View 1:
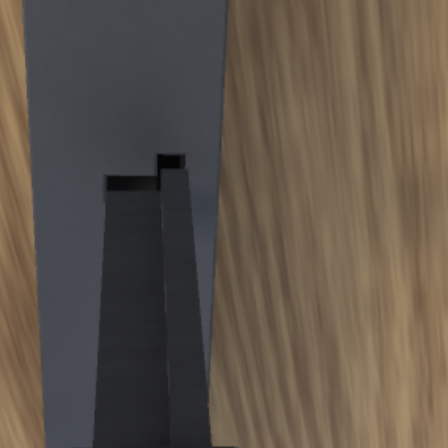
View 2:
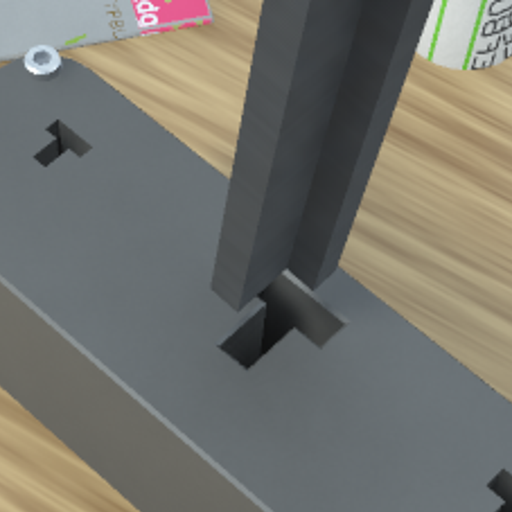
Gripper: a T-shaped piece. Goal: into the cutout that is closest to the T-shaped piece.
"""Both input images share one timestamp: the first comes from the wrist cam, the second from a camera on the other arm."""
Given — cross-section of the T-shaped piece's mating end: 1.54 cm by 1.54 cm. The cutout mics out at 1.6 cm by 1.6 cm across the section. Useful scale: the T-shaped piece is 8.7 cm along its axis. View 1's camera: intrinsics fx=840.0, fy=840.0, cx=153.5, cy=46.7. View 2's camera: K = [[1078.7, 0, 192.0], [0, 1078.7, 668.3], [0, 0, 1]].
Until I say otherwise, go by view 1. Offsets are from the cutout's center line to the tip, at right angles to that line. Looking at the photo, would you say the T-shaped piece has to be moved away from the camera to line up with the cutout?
Yes
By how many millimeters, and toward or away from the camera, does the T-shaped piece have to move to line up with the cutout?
3.3 mm away from the camera.
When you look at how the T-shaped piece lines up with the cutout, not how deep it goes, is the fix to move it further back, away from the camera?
Yes
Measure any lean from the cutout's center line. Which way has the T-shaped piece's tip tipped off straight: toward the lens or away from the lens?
Toward the lens, by 5.4°.
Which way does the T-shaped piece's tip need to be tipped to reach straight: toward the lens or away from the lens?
Away from the lens, by 5.4°.
